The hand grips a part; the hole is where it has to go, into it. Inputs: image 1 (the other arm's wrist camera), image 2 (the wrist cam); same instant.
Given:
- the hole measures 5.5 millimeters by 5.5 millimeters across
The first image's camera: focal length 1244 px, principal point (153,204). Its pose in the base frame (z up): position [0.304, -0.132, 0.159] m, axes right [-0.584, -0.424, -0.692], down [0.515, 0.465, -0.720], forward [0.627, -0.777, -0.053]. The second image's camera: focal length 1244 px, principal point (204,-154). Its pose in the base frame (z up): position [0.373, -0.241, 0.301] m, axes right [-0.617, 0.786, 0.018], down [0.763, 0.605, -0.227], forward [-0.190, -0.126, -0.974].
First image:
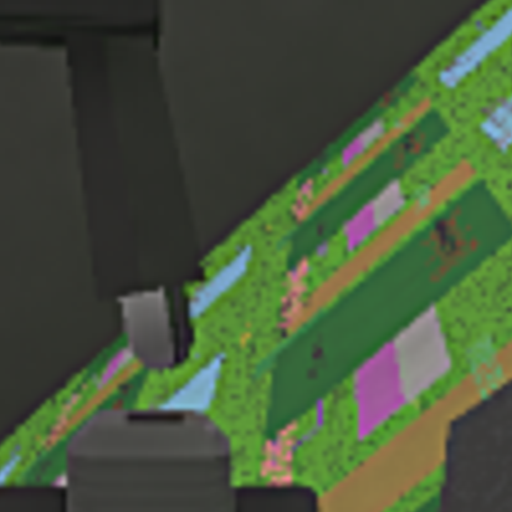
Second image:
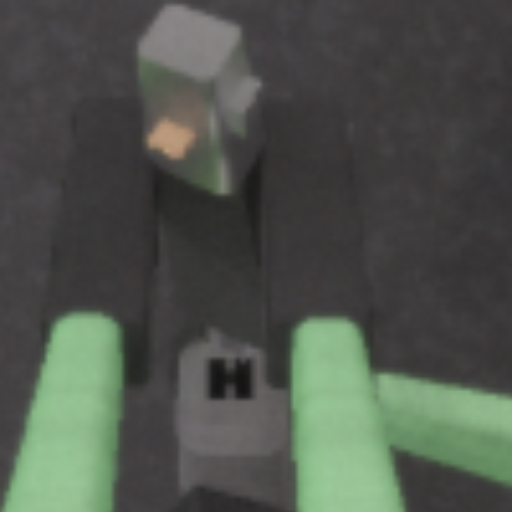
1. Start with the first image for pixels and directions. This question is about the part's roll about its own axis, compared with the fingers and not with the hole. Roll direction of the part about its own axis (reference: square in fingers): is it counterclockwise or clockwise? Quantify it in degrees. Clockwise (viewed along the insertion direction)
Can't tell exactly from this view: probably between 38.0 degrees clockwise and 7.0 degrees clockwise. A closer look or another angle would help.
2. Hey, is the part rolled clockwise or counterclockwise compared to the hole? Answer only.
clockwise
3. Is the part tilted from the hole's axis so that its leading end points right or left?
right
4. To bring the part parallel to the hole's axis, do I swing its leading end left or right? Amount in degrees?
9.8 degrees left
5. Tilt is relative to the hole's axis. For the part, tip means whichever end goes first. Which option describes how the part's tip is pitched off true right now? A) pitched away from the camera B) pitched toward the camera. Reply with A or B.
B
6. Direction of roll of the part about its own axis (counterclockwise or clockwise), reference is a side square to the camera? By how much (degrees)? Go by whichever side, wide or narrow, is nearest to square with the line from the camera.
Hard to tell from this view: somewhere between 41.0 degrees clockwise and 8.0 degrees counterclockwise. A closer look or another angle would help.
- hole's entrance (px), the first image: (154,417)
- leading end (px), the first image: (167,367)
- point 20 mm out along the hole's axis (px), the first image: (154,215)
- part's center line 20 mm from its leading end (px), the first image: (132,168)
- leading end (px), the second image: (238,343)
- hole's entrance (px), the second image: (230,377)
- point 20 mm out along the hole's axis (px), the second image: (228,271)
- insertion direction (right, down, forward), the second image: [0.02, 0.84, 0.54]
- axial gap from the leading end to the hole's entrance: 5.1 mm
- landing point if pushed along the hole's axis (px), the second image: (238,369)
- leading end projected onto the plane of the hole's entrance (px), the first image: (167,419)
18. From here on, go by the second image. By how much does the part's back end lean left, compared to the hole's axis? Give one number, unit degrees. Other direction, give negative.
4.0
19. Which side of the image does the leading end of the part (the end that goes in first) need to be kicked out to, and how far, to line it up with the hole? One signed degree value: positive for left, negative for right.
4.0°
